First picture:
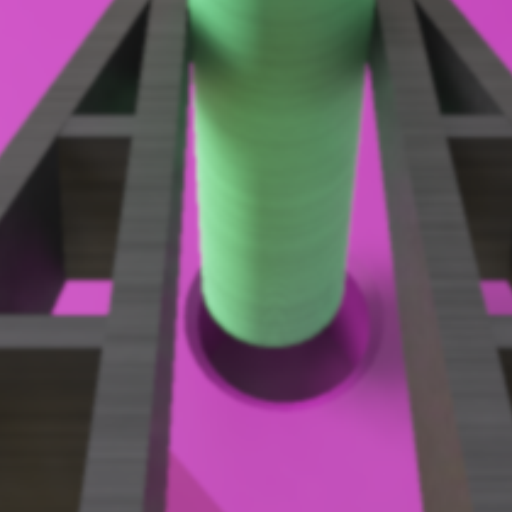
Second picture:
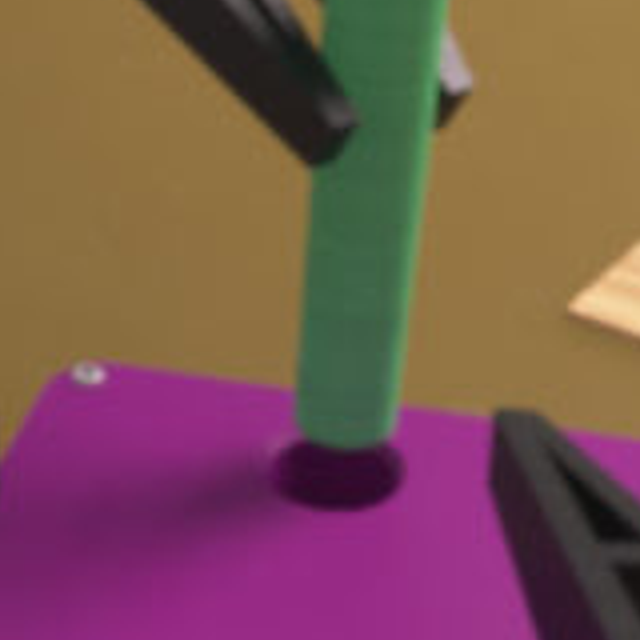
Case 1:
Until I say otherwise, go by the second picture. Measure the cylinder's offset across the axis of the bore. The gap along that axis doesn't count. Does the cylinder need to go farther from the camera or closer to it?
Closer to the camera, by 1 mm.

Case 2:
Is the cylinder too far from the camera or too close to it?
Too far from the camera, by 1 mm.

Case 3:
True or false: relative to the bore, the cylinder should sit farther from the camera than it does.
False

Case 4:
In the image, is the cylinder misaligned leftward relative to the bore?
No

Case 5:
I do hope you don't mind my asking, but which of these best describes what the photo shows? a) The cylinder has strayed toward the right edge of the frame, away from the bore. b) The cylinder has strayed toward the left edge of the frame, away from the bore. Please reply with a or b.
a
